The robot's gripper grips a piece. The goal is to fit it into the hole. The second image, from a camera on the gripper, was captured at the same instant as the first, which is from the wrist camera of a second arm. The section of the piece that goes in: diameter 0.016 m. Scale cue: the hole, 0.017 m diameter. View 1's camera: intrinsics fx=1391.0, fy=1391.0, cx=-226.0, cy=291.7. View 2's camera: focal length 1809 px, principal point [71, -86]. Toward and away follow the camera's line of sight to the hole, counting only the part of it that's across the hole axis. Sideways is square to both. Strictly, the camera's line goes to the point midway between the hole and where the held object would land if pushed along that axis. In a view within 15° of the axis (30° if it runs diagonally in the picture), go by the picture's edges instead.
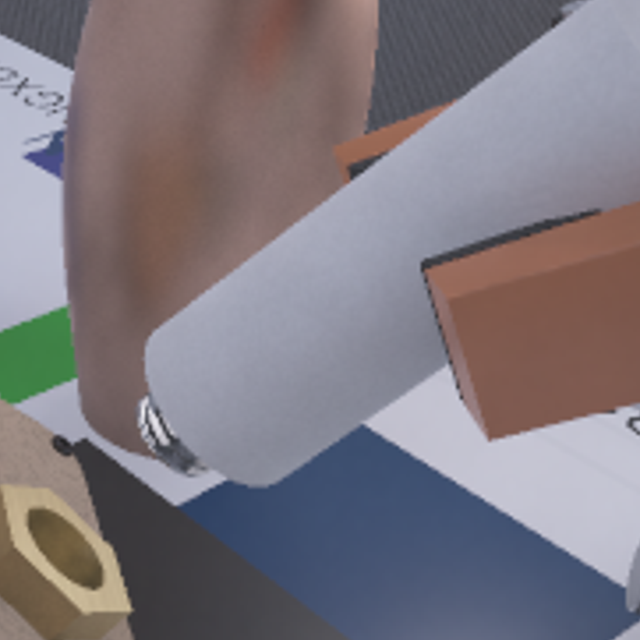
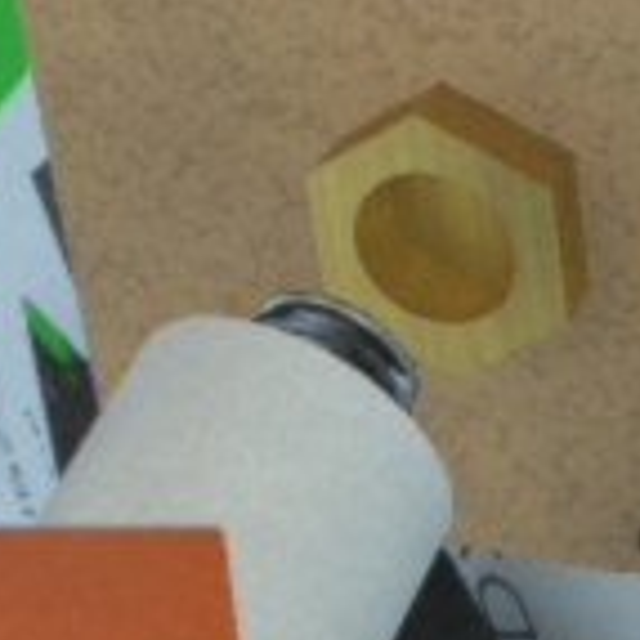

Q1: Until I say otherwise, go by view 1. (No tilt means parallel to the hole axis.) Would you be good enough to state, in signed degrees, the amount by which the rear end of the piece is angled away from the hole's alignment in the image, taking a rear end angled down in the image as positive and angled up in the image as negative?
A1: +5°
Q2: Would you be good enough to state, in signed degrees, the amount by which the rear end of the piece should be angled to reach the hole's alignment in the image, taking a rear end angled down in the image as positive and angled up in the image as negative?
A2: -5°
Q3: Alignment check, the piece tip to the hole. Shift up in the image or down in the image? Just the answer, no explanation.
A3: Down
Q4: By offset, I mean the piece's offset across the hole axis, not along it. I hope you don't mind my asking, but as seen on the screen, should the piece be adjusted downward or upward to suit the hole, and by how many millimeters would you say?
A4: Downward, 2 mm
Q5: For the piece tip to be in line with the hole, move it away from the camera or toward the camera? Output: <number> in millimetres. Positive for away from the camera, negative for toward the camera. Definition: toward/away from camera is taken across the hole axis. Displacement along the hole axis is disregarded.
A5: -3
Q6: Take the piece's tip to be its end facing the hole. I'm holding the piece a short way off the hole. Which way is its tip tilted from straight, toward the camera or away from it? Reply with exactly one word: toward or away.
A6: away
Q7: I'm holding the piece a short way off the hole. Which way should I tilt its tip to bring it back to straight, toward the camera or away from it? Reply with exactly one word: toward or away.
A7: toward
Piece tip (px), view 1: [172, 435]
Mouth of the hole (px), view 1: [65, 547]
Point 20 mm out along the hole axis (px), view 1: [150, 471]
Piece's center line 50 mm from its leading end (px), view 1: [421, 255]
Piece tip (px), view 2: [337, 352]
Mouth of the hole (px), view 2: [433, 249]
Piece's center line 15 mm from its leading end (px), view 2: [265, 483]
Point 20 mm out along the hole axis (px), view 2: [361, 352]
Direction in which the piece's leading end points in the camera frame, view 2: [0.50, -0.57, 0.66]
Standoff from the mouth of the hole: 26 mm
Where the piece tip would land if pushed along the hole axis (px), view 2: [433, 218]
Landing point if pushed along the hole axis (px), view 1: [64, 534]
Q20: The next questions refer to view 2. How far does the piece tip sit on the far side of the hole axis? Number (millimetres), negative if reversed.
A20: -3
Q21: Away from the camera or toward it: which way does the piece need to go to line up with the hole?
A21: away
